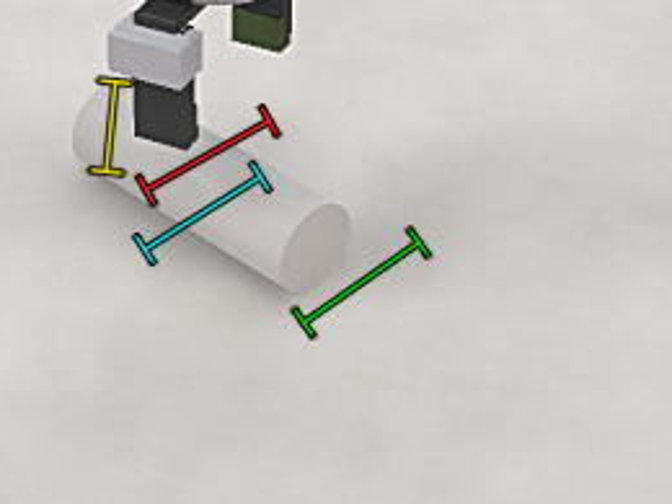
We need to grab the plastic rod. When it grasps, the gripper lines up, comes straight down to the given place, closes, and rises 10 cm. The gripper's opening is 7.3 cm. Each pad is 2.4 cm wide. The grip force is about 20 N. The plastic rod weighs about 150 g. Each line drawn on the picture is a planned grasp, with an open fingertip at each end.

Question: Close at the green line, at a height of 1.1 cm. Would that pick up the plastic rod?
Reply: No.
